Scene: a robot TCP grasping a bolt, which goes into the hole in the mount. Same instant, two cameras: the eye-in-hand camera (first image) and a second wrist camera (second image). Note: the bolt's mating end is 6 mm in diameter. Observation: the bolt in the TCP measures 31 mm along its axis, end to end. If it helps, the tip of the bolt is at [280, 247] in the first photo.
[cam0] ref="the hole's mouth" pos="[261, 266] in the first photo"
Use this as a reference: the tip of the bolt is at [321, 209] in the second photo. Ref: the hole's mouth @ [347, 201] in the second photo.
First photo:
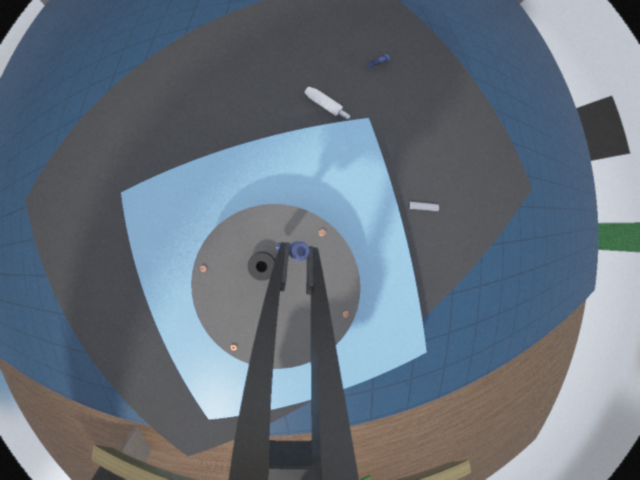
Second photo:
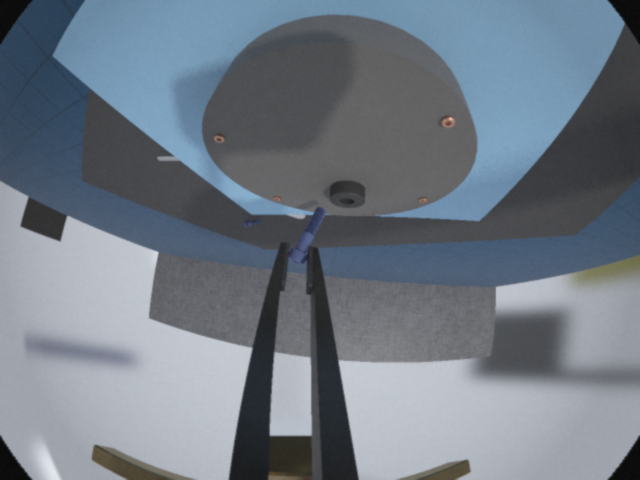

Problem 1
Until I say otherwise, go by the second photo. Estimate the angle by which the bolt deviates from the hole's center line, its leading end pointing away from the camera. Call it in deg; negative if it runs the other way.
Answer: 2
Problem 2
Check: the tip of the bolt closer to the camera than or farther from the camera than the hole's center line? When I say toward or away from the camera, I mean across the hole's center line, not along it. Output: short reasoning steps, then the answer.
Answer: Leading end at [321, 209], hole at [347, 201]
Gap along the axis ≈ 1.0 mm
Pushed straight in, it lands at [321, 207]
Its miss has a component of 8.7 px farther from the camera
Scale that way ≈ 0.78 px/mm
Offset = 8.7 / 0.78 = 11.2 mm
=> farther
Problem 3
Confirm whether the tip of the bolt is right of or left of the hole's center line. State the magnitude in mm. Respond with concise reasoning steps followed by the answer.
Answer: Leading end at [321, 209], hole at [347, 201]
Gap along the axis ≈ 1.0 mm
Pushed straight in, it lands at [321, 207]
Its miss has a component of 24.4 px left
Scale that way ≈ 1.98 px/mm
Offset = 24.4 / 1.98 = 12.3 mm
=> 12.3 mm left
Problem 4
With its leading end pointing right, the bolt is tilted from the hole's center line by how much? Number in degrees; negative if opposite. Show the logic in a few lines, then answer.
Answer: Leading end at [321, 209]
30 mm back along its center line: [295, 260]
If it were straight, that would be at [315, 266]
The difference has a component of 19.9 px left
At about 2.01 px/mm, that's 19.9 / 2.01 = 9.9 mm
Its rear end leans asin(9.9 / 30) = 19° that way, so its leading end points right
=> 19
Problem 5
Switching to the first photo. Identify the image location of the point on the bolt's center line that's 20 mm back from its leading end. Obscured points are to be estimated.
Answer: [292, 249]
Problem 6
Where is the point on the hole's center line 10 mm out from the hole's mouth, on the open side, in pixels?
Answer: [259, 269]
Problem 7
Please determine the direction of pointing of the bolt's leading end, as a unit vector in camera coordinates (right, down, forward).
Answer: [-0.48, -0.04, 0.88]
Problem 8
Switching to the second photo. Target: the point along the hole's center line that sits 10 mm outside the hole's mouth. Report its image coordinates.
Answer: [345, 220]
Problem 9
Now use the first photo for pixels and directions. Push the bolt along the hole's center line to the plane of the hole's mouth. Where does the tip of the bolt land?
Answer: [280, 247]
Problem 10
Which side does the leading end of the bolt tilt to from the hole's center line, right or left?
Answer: left
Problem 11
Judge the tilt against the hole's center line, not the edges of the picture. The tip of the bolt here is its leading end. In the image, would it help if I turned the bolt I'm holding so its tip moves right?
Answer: Yes
